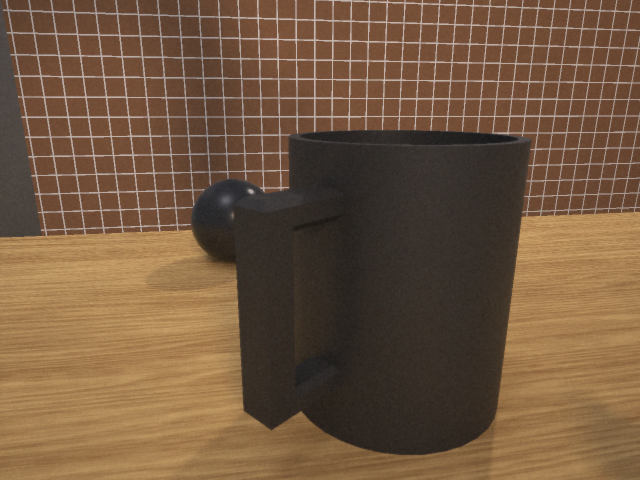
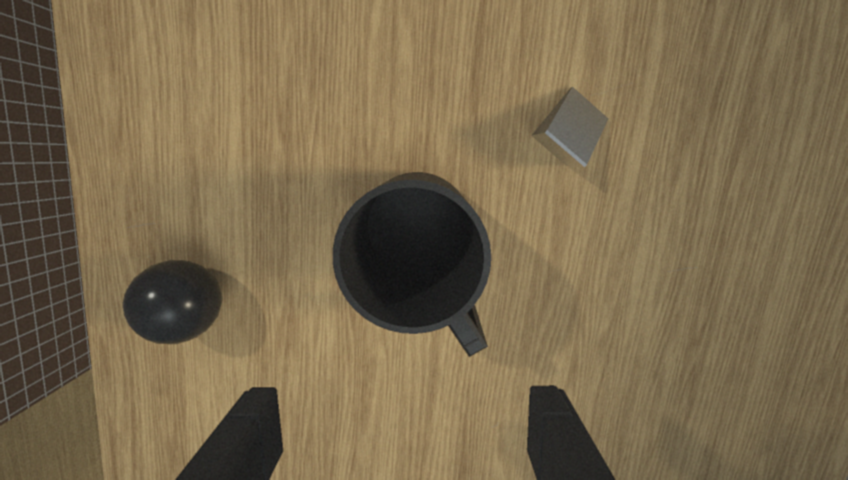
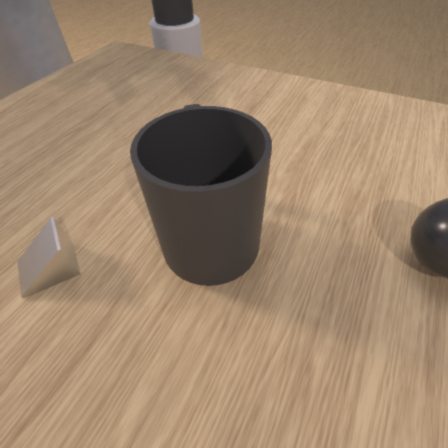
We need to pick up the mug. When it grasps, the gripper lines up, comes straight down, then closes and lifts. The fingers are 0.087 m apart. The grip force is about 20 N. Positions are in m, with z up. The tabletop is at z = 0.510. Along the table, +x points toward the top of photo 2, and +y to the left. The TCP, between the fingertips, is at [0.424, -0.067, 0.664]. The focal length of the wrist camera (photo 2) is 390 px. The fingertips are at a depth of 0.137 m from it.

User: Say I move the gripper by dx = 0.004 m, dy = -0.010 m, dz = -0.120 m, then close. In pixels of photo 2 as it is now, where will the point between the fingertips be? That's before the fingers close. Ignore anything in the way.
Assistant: [430, 292]

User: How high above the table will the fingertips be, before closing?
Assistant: 0.034 m

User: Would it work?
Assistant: Yes.
